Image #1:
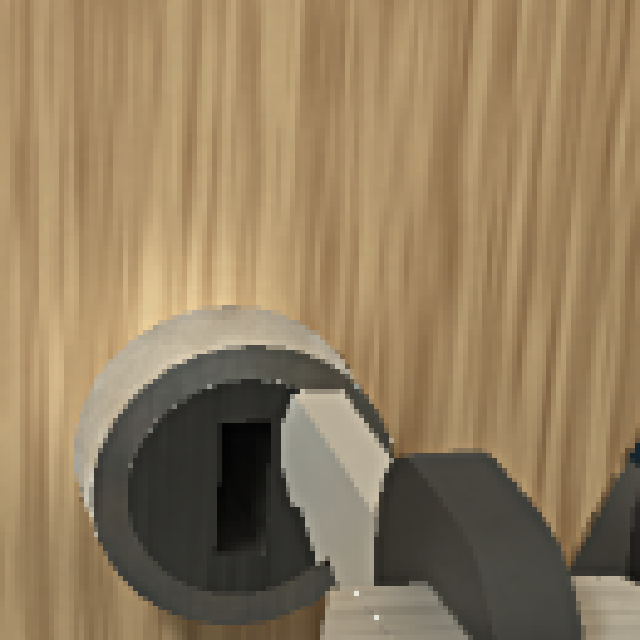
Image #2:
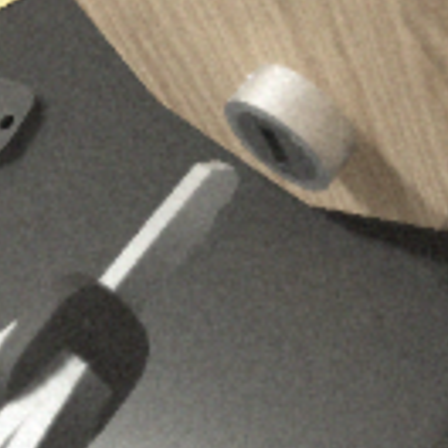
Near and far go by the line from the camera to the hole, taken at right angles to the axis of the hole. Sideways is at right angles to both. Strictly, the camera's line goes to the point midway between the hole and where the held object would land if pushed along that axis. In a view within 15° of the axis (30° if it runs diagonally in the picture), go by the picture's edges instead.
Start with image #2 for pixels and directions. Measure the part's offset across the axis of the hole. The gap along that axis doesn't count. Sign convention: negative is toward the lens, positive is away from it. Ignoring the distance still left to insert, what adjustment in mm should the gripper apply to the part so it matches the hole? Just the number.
6.0

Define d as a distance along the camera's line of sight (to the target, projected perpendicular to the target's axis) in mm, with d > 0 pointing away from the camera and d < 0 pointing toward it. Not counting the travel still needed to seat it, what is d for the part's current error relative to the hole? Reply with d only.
-6.0

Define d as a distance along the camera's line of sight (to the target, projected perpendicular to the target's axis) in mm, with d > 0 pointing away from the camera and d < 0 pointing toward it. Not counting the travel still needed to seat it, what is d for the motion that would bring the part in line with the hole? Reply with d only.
6.0

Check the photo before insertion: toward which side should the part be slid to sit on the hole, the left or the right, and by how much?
The right, 3.0 mm
